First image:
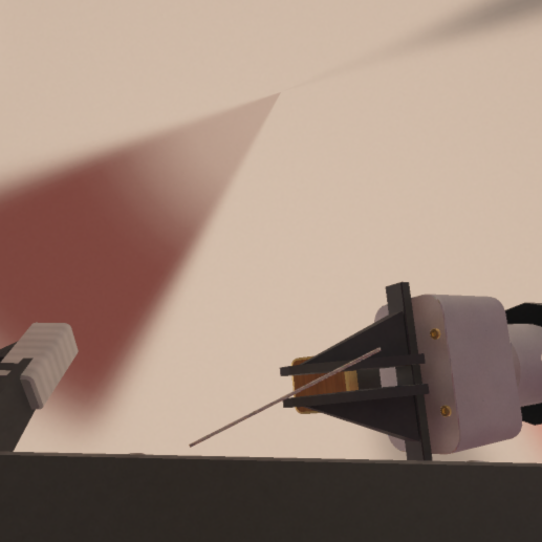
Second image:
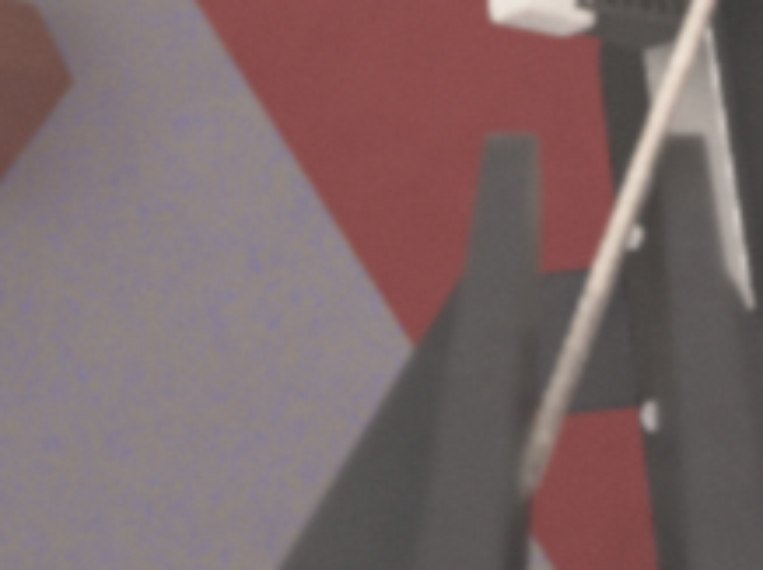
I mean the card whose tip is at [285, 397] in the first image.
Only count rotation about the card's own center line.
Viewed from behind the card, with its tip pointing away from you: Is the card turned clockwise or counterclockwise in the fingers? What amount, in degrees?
clockwise, 21°
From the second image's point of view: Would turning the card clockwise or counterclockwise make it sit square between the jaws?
counterclockwise
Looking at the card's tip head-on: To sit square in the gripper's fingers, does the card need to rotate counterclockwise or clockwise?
clockwise
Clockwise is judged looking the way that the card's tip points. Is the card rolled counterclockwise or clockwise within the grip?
clockwise
